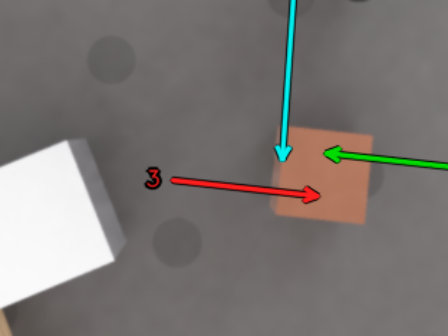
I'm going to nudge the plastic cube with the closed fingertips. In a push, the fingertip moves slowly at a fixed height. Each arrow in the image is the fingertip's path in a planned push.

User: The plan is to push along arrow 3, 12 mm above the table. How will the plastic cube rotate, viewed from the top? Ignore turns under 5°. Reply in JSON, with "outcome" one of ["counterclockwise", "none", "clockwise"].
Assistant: {"outcome": "counterclockwise"}
